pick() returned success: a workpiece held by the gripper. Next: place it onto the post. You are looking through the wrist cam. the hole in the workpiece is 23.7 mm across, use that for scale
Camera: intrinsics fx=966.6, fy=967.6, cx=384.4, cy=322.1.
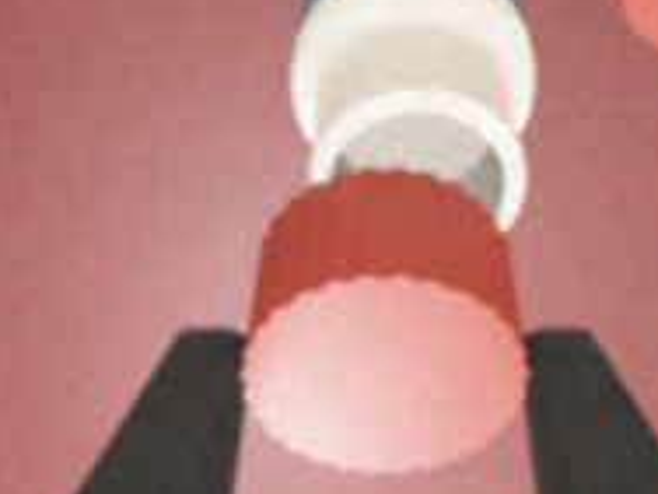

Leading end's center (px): (384, 271)
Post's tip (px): (417, 188)
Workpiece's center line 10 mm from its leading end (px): (384, 334)
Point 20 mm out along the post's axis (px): (422, 323)
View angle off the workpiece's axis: 40.3°
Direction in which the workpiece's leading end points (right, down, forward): [0.00, -0.69, 0.73]
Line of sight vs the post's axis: 35.5°
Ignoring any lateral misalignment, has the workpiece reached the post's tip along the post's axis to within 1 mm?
Yes
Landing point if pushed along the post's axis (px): (384, 270)
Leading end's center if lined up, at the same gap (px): (417, 189)
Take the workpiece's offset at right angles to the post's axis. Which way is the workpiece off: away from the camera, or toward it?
away
